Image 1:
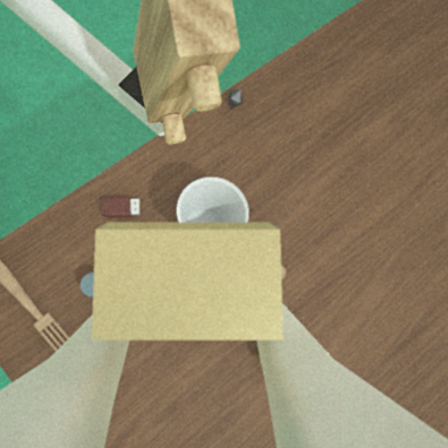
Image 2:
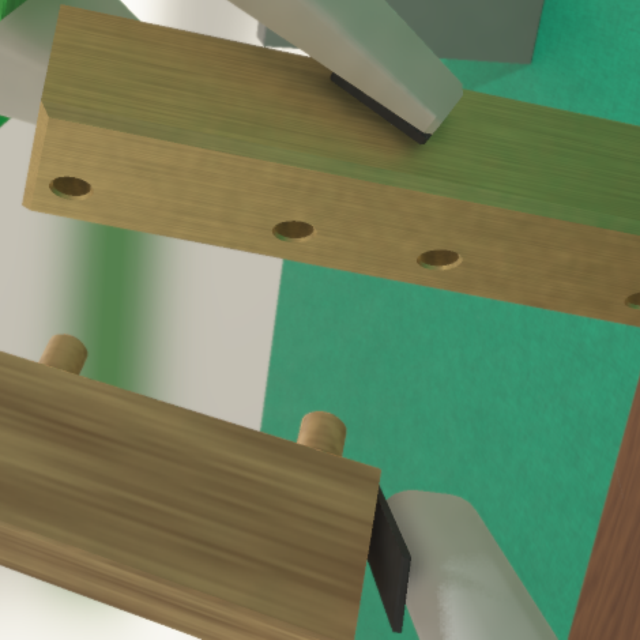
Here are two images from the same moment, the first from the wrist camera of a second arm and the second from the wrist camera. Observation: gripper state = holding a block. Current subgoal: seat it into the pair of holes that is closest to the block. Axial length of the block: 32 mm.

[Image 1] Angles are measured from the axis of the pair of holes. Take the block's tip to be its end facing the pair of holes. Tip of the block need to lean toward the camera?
Yes
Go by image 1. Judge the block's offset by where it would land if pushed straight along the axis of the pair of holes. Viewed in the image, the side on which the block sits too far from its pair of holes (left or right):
Left
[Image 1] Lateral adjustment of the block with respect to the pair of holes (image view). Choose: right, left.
Right
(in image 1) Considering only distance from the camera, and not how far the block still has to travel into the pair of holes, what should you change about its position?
Move it closer to the camera
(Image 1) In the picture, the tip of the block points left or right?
right
